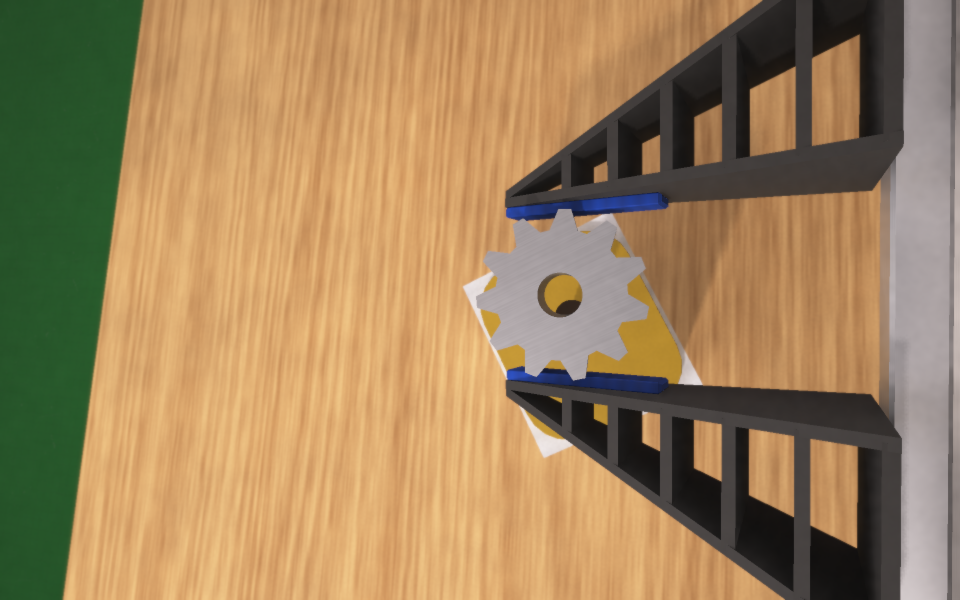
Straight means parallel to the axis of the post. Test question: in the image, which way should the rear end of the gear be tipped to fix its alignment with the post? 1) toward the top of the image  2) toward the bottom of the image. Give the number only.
1
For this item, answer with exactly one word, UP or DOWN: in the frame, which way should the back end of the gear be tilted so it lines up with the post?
UP
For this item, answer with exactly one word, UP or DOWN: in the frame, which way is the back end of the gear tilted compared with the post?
DOWN
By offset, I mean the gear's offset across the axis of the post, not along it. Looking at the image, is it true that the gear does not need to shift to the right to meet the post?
No
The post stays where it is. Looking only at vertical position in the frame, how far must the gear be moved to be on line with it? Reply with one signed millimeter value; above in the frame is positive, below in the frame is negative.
-4.0 mm
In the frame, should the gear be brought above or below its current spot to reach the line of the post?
Below
